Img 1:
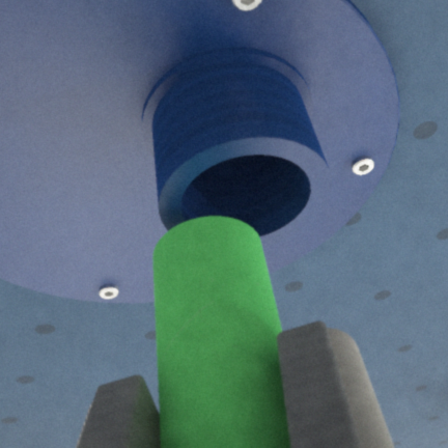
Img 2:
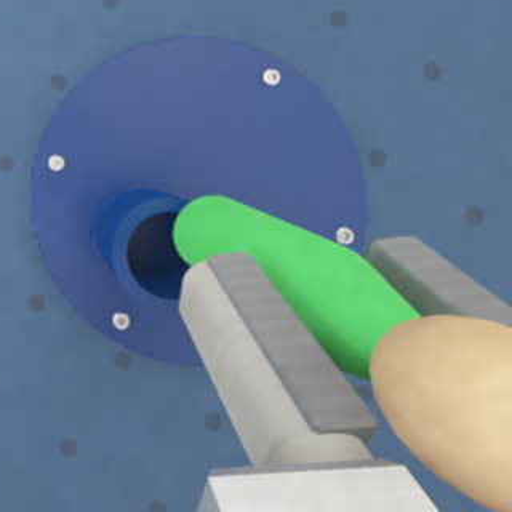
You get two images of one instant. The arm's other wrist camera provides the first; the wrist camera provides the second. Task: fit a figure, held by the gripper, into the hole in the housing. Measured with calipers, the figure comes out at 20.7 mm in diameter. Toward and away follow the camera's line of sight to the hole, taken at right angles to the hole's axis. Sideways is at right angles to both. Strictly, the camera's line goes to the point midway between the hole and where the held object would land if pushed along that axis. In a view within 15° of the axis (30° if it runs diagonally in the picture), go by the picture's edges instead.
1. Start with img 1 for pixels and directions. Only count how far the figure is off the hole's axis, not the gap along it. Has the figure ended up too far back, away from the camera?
Yes
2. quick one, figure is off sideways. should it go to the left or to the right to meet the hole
to the right
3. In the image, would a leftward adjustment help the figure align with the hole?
No
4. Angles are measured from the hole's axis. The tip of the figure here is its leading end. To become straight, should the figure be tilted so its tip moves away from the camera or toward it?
It should be tilted so its tip moves toward the camera.
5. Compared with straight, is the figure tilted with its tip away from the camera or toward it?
It's tilted with its tip away from the camera.
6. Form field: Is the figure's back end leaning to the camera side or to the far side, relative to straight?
The back end leans 5° to the camera side.
